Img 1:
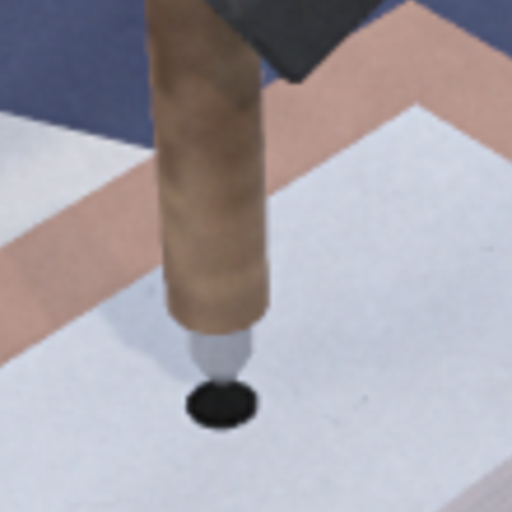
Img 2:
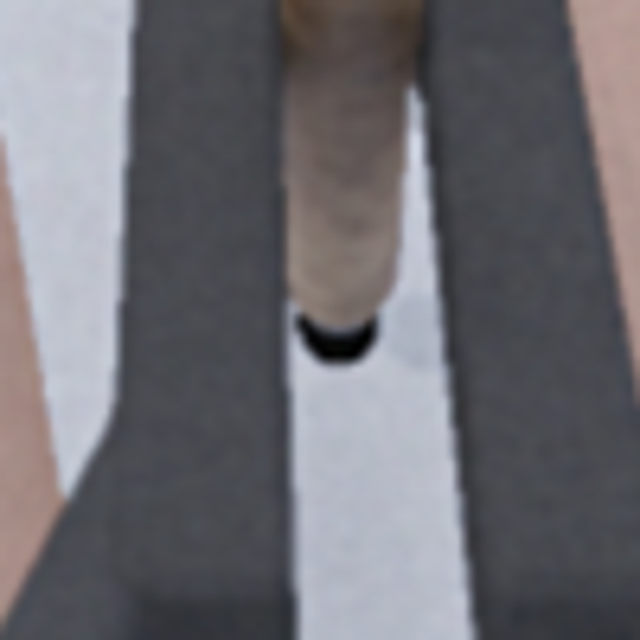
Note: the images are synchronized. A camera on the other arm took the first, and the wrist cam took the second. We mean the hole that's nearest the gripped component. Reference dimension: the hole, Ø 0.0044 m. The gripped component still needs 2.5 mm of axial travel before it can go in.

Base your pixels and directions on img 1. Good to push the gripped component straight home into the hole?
Yes. It's lined up and straight, so push it straight in.
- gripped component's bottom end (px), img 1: [221, 373]
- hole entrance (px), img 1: [222, 404]
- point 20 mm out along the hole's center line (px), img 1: [207, 141]
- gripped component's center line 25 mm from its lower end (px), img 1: [203, 30]
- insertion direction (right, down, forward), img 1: [-0.03, 0.70, 0.71]
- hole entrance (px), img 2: [337, 324]
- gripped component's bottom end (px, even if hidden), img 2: [337, 307]
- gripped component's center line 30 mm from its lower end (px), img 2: [348, 53]
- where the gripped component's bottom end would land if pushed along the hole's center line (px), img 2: [337, 325]
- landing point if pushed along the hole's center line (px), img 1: [223, 404]
